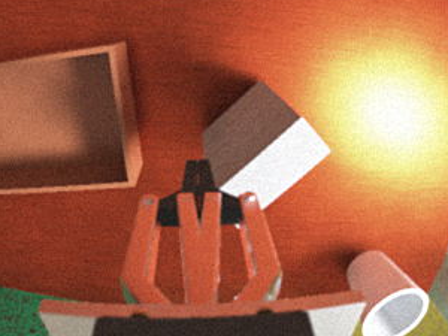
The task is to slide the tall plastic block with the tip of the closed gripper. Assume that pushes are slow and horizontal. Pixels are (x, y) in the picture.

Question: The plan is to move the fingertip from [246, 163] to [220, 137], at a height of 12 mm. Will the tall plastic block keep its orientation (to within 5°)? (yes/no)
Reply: no
